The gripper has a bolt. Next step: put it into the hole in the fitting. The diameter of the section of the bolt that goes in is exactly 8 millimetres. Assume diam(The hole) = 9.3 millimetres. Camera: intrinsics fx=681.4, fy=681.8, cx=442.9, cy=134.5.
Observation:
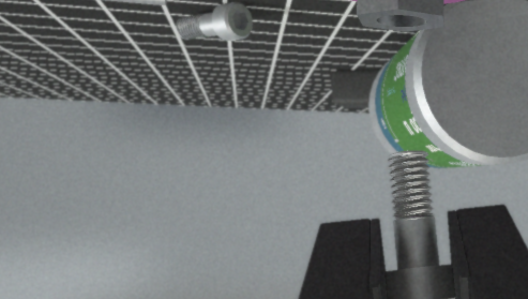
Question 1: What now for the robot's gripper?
Swing the bolt's tail end 7 degrees to the left and 8 degrees further from the camera, pivoting on its leading end. Shift the bolt 2 mm to the left and 3 mm nearer to the camera. Then guide it straight in.
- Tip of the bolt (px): [407, 154]
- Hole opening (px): [401, 21]
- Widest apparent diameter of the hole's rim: 50 px
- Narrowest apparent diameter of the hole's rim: 12 px
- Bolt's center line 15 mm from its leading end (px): [415, 234]
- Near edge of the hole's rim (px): [401, 15]
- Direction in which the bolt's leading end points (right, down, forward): [-0.11, -0.97, 0.20]
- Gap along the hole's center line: 25 mm
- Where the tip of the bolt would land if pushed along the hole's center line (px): [410, 24]
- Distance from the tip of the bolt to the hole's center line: 3 mm
